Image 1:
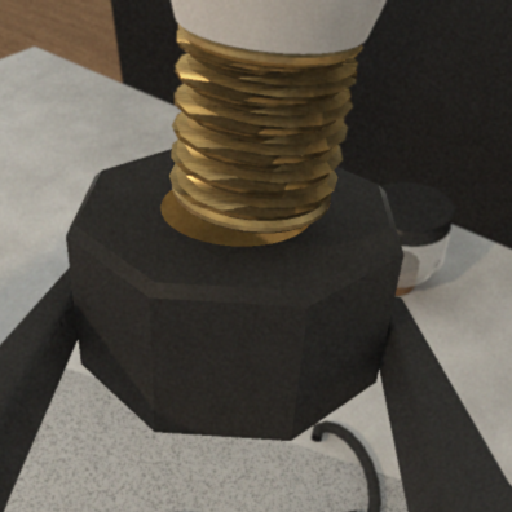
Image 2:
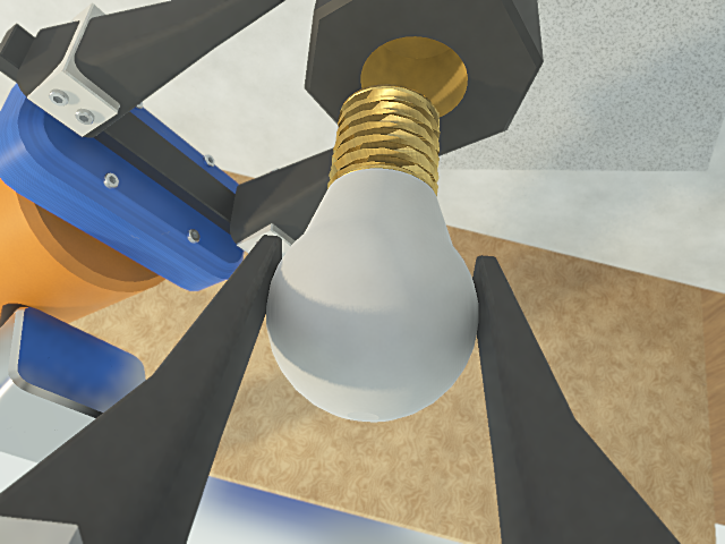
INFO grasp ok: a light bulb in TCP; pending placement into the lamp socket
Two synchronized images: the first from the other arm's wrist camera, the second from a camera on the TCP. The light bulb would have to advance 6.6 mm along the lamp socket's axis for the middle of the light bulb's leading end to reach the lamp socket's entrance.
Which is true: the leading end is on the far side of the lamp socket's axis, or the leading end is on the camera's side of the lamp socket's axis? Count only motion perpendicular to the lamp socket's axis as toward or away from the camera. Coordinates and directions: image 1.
Camera's side
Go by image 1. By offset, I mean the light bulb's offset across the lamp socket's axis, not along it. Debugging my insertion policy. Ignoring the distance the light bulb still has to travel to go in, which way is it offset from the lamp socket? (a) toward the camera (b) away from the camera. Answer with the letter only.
a
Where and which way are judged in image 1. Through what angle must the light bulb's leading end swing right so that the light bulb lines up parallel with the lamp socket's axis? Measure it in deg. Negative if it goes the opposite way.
3
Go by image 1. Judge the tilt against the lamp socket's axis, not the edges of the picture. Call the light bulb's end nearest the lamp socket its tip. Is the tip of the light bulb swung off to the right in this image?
No.
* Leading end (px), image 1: x=250, y=194
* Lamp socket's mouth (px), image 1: x=237, y=207
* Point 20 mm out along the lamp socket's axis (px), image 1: x=242, y=92
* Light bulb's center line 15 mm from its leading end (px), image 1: x=261, y=101
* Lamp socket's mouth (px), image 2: x=413, y=82
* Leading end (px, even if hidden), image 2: x=389, y=119
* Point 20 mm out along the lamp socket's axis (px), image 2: x=409, y=141
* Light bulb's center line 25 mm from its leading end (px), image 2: x=382, y=200
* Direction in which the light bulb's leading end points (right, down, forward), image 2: [0.09, -0.87, 0.48]
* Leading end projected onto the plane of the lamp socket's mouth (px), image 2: x=390, y=101
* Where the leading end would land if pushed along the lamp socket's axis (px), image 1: x=248, y=231
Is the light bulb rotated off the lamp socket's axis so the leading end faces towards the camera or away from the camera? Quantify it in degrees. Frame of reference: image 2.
3° towards
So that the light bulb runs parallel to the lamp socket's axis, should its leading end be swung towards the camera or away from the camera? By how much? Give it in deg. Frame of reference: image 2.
3° away
